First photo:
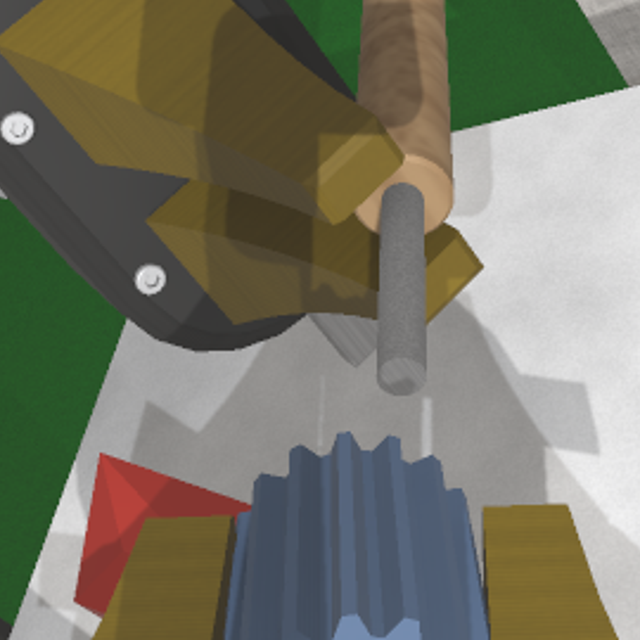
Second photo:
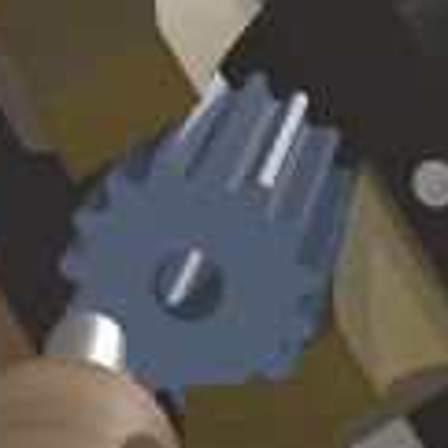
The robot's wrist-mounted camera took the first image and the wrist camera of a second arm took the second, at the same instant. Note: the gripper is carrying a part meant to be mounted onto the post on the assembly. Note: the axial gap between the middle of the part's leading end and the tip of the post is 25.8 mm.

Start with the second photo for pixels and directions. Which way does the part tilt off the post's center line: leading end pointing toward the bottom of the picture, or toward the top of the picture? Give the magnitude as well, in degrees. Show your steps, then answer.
Leading end at [188, 285]
20 mm back along its center line: [229, 199]
If it were straight, that would be at [187, 244]
The difference has a component of 46.2 px toward the top of the picture
At about 12.04 px/mm, that's 46.2 / 12.04 = 3.8 mm
Its back end leans asin(3.8 / 20) = 11° that way, so its leading end points toward the bottom of the picture
Answer: 11 degrees down
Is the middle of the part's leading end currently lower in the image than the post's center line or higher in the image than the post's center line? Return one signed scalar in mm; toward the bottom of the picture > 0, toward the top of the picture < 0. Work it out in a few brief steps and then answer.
Leading end at [188, 285], post at [85, 353]
Gap along the axis ≈ 25.8 mm
Pushed straight on, it lands at [190, 357]
Its miss has a component of 3.4 px toward the bottom of the picture
Scale that way ≈ 16.05 px/mm
Offset = 3.4 / 16.05 = 0.2 mm
Answer: 0.2
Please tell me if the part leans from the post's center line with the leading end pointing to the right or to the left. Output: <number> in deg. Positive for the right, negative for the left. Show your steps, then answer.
Leading end at [188, 285]
20 mm back along its center line: [229, 199]
If it were straight, that would be at [187, 244]
The difference has a component of 42.5 px to the right
At about 11.73 px/mm, that's 42.5 / 11.73 = 3.6 mm
Its back end leans asin(3.6 / 20) = 10° that way, so its leading end points to the left
Answer: -10
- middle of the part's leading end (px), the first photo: [354, 538]
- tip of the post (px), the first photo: [401, 377]
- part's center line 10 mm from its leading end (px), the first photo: [357, 612]
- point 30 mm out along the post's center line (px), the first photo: [400, 622]
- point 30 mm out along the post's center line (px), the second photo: [101, 273]
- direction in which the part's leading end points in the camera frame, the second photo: [-0.18, 0.10, -0.98]
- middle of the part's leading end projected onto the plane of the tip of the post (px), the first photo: [362, 336]
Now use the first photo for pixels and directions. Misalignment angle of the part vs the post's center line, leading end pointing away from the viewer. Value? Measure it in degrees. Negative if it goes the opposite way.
15
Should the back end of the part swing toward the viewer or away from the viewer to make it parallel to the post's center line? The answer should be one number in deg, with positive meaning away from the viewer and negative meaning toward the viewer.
15
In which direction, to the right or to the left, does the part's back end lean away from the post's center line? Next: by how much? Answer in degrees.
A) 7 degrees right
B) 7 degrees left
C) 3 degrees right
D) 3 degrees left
C
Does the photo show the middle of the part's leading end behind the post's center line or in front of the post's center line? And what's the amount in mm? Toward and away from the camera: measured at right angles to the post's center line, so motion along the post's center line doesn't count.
5.4 mm in front
